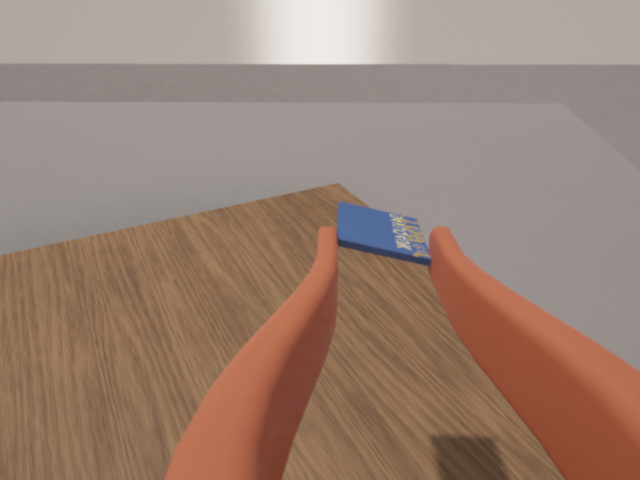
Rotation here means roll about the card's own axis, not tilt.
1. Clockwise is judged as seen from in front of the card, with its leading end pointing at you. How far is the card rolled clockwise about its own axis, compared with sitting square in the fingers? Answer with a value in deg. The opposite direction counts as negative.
-13
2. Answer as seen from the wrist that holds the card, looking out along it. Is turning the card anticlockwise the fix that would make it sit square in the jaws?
yes
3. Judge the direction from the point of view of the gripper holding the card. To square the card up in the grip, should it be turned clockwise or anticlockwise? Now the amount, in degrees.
13° anticlockwise
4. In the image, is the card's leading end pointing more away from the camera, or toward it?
away
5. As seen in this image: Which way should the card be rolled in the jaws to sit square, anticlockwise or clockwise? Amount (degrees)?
13° anticlockwise
